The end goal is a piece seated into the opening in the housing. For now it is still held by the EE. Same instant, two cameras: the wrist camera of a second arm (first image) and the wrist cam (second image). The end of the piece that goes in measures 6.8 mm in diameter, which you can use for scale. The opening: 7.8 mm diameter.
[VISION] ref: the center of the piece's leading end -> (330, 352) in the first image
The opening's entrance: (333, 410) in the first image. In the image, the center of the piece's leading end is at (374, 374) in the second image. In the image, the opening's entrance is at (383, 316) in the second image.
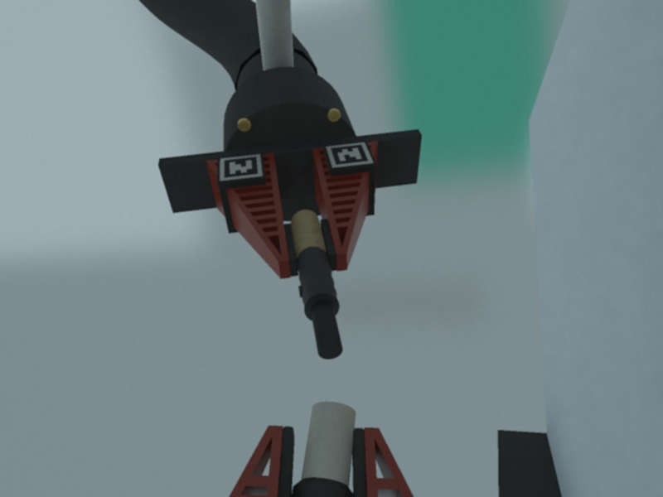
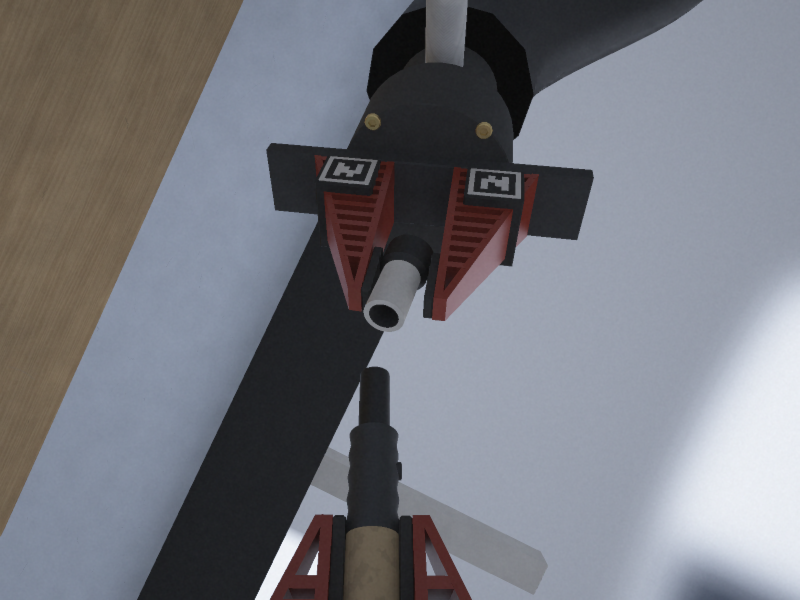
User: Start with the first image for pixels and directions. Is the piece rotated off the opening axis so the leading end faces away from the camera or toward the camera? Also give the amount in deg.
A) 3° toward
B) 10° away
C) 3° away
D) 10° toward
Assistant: D
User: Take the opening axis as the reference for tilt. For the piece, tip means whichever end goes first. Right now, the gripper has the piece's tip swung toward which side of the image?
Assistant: Right
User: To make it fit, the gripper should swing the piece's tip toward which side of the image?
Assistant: Left
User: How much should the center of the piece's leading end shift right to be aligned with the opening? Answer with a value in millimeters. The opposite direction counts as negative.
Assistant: 2.8
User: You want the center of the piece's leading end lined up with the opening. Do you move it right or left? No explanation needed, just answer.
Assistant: right
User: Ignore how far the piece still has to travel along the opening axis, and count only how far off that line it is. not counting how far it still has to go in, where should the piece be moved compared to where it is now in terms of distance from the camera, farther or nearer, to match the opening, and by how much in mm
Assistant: nearer, 2.7 mm
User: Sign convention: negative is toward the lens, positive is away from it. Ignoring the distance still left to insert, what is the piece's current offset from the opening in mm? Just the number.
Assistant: 2.7
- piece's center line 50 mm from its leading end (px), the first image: (306, 233)
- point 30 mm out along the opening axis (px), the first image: (346, 305)
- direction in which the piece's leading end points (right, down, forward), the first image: [0.15, 0.66, -0.74]
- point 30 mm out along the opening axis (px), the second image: (343, 409)
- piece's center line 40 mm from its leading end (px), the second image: (372, 556)
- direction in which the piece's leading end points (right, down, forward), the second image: [0.00, -0.77, 0.64]
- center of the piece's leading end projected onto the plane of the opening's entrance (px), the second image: (394, 326)
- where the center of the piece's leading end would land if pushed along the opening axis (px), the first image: (322, 413)
